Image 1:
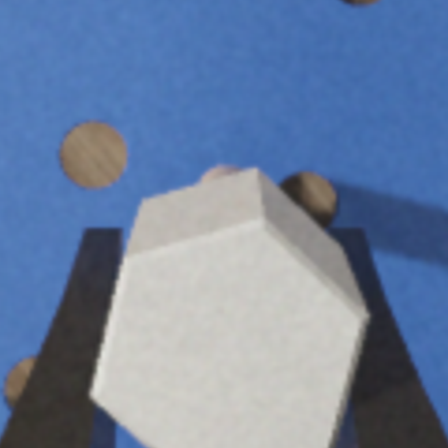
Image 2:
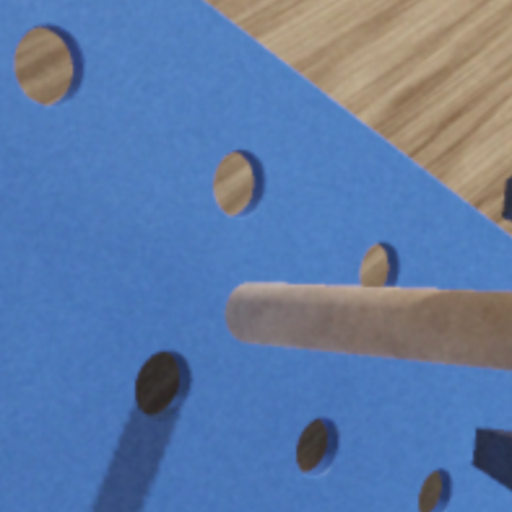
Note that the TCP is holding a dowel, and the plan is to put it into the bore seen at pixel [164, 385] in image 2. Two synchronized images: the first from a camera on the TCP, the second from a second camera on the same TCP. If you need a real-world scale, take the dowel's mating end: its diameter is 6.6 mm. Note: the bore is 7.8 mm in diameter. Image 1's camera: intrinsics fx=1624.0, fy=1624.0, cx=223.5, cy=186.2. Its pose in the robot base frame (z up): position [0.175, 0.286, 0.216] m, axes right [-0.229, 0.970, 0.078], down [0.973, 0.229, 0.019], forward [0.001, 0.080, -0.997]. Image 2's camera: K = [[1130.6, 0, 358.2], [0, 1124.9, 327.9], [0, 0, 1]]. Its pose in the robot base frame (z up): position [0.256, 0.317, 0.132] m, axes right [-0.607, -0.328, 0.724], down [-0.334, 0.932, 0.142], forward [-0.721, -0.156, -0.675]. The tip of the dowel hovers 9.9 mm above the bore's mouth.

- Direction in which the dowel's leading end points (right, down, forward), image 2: [-0.65, -0.05, 0.76]
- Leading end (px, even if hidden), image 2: (247, 312)
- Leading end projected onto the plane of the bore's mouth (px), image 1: (220, 192)
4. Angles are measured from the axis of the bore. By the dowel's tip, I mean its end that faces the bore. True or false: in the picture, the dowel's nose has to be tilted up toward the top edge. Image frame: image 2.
True
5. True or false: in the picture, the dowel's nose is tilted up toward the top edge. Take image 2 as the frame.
False
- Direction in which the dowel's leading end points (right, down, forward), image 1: [0.00, -0.14, 0.99]
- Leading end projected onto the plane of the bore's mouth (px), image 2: (190, 301)
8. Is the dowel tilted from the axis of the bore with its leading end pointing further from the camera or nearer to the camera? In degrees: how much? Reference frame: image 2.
Further, 7°
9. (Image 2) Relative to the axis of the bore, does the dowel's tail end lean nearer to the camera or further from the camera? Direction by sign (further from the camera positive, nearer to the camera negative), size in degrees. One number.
-7
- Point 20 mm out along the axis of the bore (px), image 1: (331, 211)
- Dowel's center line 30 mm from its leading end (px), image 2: (443, 326)
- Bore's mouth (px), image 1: (306, 205)
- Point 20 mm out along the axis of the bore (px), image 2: (284, 420)
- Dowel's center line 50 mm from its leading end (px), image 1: (228, 289)
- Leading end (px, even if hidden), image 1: (227, 194)
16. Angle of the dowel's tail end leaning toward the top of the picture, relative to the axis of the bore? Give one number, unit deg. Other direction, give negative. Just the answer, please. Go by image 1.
-7
